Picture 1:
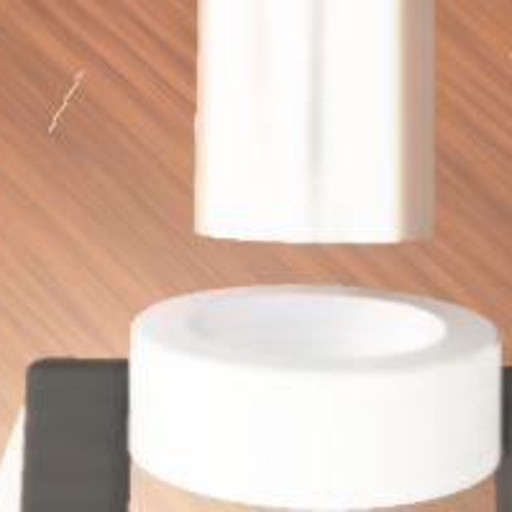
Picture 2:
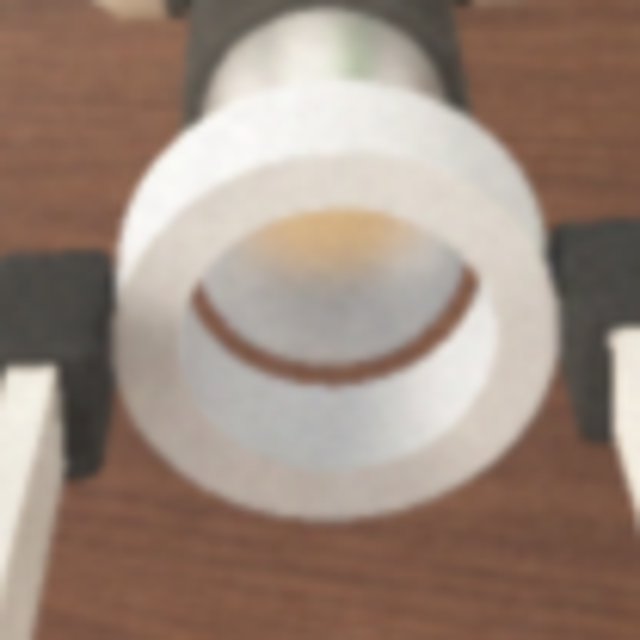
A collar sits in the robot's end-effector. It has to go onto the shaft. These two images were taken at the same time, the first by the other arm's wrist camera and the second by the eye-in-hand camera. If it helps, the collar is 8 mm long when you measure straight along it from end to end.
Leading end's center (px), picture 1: [315, 323]
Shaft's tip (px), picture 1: [313, 233]
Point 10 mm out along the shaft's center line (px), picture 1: [312, 375]
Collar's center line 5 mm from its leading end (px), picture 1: [314, 394]
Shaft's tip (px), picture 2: [332, 244]
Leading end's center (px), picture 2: [335, 264]
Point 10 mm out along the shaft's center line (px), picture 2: [335, 318]
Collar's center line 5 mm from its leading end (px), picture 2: [337, 310]
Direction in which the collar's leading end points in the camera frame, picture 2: [-0.15, -0.48, 0.87]
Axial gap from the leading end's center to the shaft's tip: 6 mm
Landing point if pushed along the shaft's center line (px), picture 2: [333, 220]
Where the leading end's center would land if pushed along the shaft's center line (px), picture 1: [315, 234]
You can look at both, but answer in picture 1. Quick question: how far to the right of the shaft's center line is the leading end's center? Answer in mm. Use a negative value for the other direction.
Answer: 0
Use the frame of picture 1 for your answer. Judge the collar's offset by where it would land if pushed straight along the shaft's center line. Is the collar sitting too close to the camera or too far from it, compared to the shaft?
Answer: Too close
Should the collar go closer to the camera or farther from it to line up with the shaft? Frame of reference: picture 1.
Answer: Farther
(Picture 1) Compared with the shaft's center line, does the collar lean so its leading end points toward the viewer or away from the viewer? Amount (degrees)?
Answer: Toward, 6°
